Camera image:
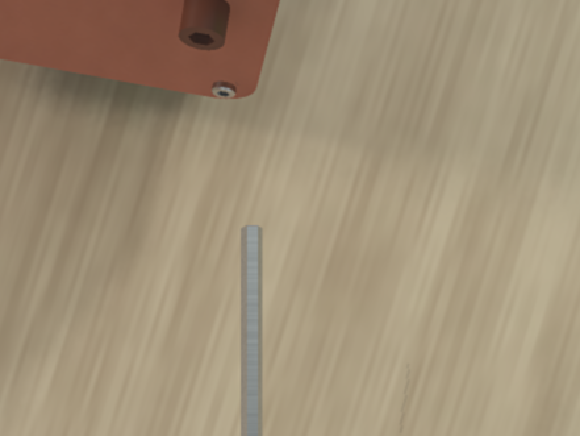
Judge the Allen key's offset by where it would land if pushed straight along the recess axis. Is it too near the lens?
No
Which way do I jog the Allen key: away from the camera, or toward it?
toward
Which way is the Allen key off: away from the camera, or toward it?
away
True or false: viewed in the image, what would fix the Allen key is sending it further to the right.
False
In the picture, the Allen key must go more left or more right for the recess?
More left
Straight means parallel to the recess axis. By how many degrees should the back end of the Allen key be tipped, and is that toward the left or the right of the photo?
10°, toward the left.
